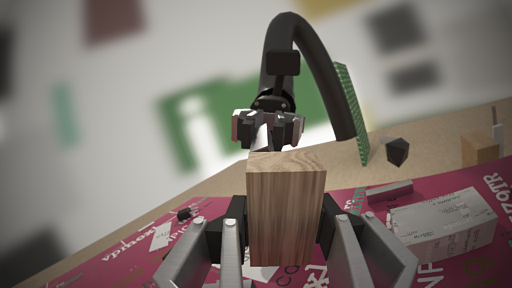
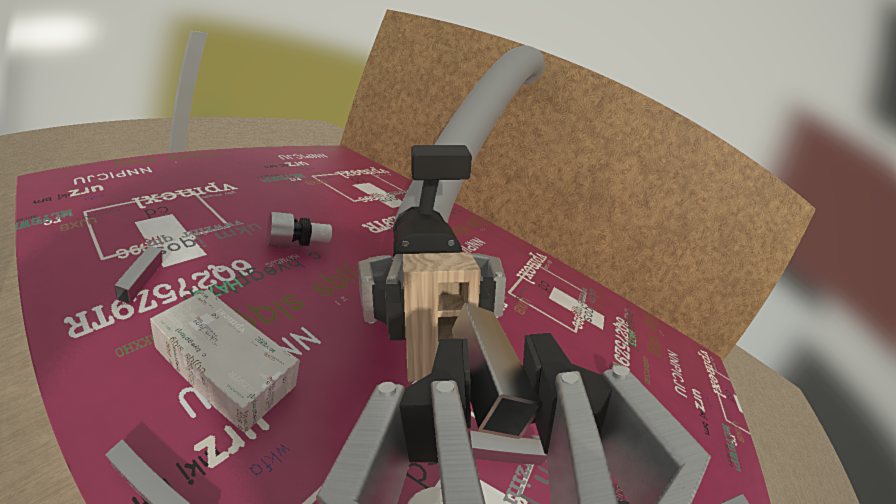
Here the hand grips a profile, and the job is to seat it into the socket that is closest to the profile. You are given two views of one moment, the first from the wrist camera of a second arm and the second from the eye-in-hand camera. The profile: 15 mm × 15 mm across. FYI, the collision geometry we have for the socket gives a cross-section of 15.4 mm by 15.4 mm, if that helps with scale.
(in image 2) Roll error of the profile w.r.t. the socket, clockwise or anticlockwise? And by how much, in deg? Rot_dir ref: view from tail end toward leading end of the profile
23° clockwise
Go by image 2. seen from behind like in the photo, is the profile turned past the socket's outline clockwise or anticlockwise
clockwise
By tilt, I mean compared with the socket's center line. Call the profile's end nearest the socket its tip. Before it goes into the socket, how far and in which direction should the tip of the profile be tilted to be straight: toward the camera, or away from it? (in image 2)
3° toward the camera
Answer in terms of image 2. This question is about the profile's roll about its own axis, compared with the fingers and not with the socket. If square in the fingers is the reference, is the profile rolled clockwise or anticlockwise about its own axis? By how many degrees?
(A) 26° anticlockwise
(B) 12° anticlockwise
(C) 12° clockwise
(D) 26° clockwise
D
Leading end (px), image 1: (262, 157)
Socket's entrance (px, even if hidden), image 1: (271, 173)
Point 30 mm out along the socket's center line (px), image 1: (269, 156)
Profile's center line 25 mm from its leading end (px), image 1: (262, 145)
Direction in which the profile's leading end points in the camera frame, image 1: [-0.03, 0.34, -0.94]
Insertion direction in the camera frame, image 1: [-0.01, 0.30, -0.95]
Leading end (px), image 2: (473, 322)
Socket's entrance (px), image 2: (453, 297)
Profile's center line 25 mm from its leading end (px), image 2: (484, 351)
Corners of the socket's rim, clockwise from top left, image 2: (438, 283), (469, 282), (467, 310), (438, 311)
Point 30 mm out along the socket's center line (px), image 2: (463, 326)
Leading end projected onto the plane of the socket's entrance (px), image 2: (463, 296)
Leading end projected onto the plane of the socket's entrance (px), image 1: (263, 173)
